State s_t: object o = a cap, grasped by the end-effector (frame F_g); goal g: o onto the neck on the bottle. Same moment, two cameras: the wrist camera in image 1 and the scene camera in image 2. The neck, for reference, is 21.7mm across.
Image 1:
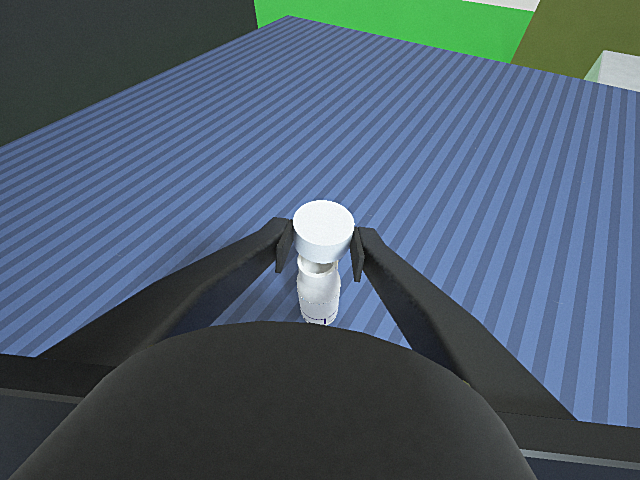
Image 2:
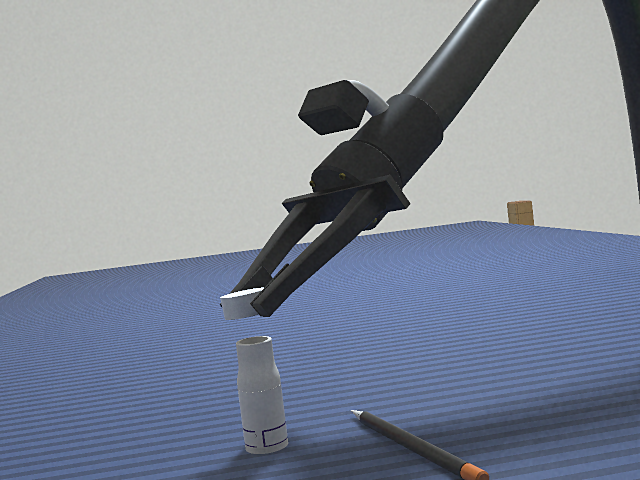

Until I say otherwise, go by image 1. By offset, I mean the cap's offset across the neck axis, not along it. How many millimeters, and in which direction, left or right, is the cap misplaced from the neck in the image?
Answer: 2 mm, right

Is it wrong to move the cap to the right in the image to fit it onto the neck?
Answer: Yes

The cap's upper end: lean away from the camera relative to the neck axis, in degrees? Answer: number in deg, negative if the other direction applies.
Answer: 2

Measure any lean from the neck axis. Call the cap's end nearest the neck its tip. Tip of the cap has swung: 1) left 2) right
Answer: 1

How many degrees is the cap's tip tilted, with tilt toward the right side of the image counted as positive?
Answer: -4°
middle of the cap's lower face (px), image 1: (321, 240)
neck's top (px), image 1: (317, 259)
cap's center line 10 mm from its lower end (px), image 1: (323, 226)
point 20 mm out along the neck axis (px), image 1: (317, 236)
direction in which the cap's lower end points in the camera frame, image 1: [-0.07, 0.63, 0.78]
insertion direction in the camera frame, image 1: [0.01, 0.60, 0.80]
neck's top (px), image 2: (253, 340)
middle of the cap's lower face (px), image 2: (247, 314)
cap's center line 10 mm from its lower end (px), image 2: (243, 298)
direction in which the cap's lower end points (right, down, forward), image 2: [0.20, 0.98, 0.03]
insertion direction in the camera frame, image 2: [0.12, 0.99, 0.06]
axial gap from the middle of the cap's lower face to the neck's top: 16 mm
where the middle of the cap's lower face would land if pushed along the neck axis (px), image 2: (250, 340)
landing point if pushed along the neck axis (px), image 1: (321, 257)

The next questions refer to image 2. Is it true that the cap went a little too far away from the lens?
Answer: Yes

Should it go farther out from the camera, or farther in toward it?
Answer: Farther in toward the camera, 1 mm.
